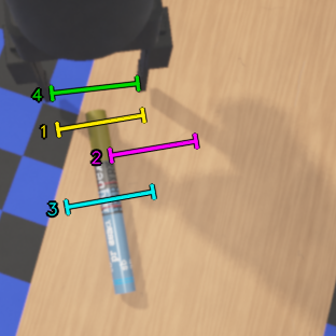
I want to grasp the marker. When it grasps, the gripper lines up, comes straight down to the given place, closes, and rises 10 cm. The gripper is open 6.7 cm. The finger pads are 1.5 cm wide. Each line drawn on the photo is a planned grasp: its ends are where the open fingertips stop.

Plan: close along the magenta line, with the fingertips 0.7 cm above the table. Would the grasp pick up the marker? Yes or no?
No
